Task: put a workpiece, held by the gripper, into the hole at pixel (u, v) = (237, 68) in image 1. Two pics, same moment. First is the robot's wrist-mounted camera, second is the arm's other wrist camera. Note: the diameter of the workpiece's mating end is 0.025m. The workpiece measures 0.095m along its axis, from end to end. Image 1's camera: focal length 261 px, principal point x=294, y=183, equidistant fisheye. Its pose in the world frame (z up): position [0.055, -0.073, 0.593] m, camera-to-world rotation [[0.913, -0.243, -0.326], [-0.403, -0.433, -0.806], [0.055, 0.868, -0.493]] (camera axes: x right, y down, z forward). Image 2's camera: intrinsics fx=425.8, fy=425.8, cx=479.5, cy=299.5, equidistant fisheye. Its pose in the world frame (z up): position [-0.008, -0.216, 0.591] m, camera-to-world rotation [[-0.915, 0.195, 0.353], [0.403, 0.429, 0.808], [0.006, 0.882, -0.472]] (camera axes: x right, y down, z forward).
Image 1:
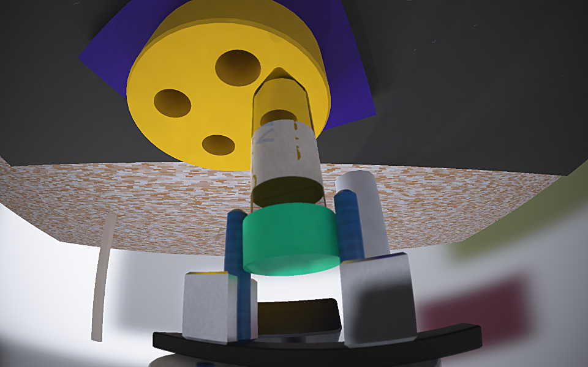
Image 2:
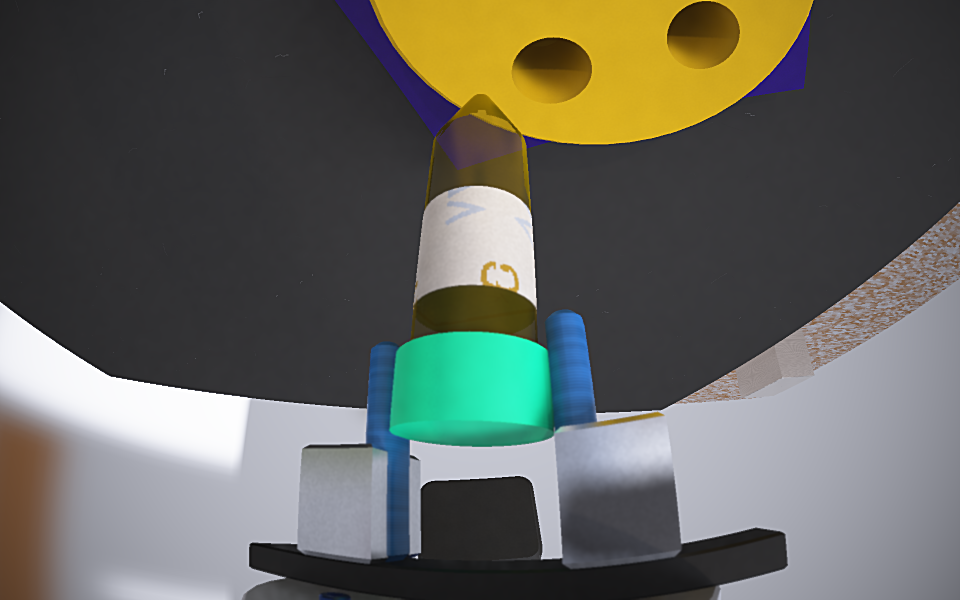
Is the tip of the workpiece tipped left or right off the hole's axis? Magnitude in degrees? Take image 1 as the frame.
1° left

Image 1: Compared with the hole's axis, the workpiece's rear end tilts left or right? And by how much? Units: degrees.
1° right

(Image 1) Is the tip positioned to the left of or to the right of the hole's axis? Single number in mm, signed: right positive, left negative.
21.7

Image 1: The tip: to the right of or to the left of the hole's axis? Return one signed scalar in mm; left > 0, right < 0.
-21.7

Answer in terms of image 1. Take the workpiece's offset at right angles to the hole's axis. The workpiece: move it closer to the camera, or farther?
Farther

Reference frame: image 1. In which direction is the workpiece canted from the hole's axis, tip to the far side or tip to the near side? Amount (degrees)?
1° to the far side
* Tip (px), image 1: x=278, y=72
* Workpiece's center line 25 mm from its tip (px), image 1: x=280, y=104
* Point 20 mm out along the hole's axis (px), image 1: x=234, y=91
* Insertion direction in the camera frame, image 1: [-0.05, -0.87, 0.49]
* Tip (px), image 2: x=480, y=101
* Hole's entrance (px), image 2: x=552, y=72
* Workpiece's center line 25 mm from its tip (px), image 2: x=479, y=157
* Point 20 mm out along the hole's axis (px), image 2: x=561, y=107
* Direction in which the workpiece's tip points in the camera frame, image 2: [0.02, -0.89, 0.46]
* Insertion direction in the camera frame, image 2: [-0.01, -0.88, 0.47]
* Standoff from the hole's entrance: 11.9 mm
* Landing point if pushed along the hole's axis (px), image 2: x=480, y=81
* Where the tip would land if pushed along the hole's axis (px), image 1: x=278, y=59

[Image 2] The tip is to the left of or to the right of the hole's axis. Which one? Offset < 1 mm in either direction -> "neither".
Left

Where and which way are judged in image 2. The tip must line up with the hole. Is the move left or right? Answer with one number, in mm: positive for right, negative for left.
23.1
